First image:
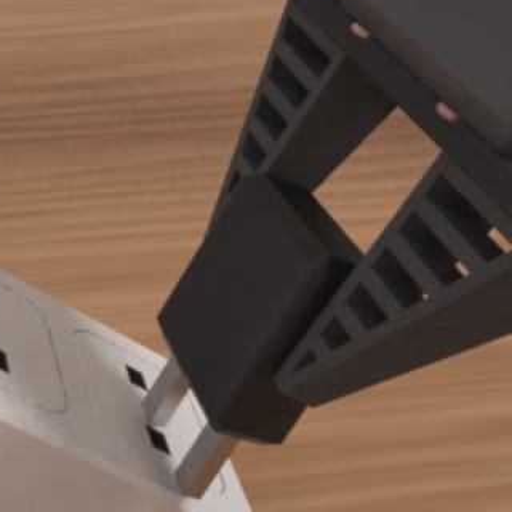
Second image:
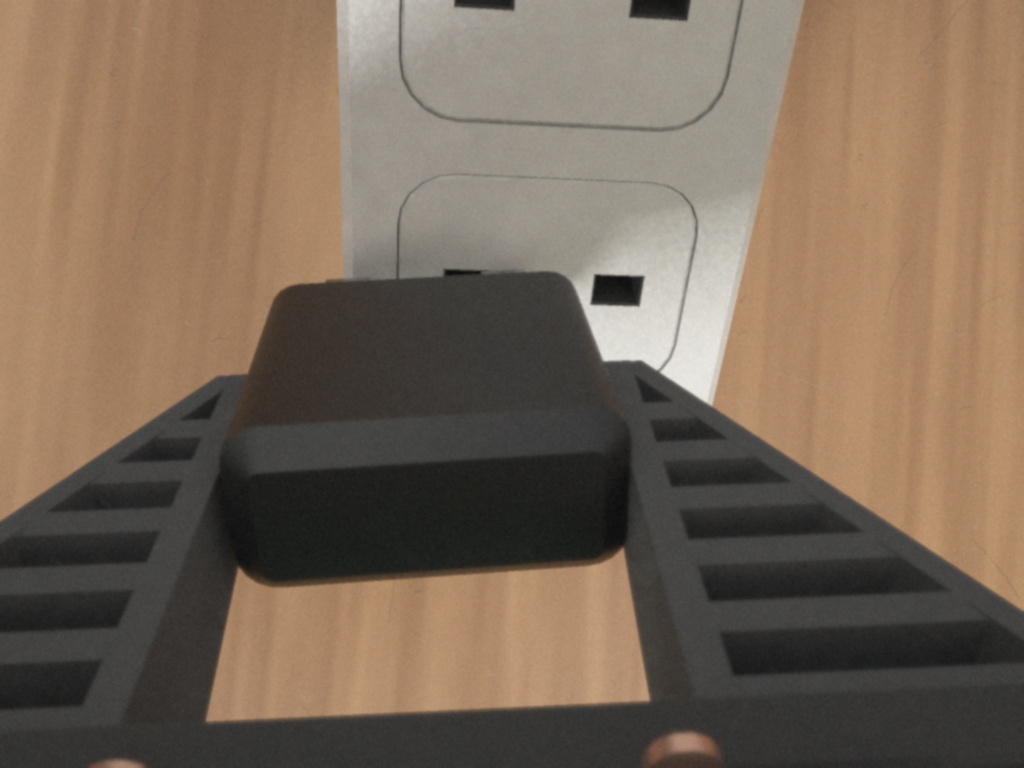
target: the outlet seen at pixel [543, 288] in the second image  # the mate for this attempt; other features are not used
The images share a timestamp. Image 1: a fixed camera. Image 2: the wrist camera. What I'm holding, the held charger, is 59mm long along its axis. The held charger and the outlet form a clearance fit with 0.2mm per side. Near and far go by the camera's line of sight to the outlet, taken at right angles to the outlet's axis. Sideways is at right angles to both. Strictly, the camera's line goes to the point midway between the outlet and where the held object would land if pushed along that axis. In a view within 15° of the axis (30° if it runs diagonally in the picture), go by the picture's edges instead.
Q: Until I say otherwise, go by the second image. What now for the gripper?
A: Tilt the held charger's tail end 8° further from the camera, pivoting on its tip. Twist it 5° clockwise, as seen from its tail end. Shift the held charger 16.9 mm to the right and 3.0 mm further from the camera. Then push it straight in.
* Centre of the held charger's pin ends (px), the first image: (167, 451)
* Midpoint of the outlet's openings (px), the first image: (147, 407)
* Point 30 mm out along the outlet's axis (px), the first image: (231, 307)
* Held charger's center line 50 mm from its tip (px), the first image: (293, 257)
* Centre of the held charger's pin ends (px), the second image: (426, 286)
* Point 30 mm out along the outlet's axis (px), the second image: (565, 407)
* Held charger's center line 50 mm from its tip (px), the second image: (430, 467)
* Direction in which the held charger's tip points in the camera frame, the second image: [-0.08, -0.45, 0.89]
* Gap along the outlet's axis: 1.9 mm
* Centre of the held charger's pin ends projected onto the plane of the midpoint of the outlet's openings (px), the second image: (426, 279)
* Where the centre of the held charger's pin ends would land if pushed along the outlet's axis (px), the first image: (162, 457)

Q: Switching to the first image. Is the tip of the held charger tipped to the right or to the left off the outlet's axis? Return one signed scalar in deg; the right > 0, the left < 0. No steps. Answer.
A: 7
